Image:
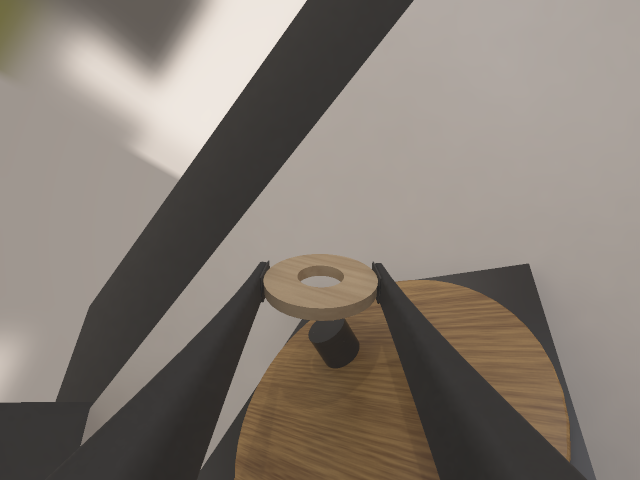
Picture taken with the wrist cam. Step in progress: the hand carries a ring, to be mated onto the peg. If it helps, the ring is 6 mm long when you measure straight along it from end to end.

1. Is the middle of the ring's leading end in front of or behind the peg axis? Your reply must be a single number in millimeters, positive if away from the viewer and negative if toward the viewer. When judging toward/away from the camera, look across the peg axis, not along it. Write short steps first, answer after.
Leading end at [320, 286], peg at [326, 326]
Gap along the axis ≈ 22.1 mm
Pushed straight on, it lands at [341, 320]
Its miss has a component of 3.7 px toward the viewer
Scale that way ≈ 1.12 px/mm
Offset = 3.7 / 1.12 = 3.3 mm
=> -3.3
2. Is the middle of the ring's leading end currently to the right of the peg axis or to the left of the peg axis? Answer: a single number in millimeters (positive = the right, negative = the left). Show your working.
Leading end at [320, 286], peg at [326, 326]
Gap along the axis ≈ 22.1 mm
Pushed straight on, it lands at [341, 320]
Its miss has a component of 16.1 px to the right
Scale that way ≈ 1.97 px/mm
Offset = 16.1 / 1.97 = 8.2 mm
=> 8.2
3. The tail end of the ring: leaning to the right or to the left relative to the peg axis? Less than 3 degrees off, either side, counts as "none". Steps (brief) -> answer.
Leading end at [320, 286]
10 mm back along its center line: [320, 267]
If it were straight, that would be at [310, 269]
The difference has a component of 9.7 px to the right
At about 2.12 px/mm, that's 9.7 / 2.12 = 4.6 mm
Its tail end leans asin(4.6 / 10) = 27° that way, so its leading end points to the left
=> right
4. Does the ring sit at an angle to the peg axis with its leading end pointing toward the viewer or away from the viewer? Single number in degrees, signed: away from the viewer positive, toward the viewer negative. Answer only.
10
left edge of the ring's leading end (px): [264, 296]
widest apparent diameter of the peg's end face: 41 px
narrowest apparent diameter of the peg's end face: 23 px
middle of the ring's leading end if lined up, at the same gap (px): [304, 293]
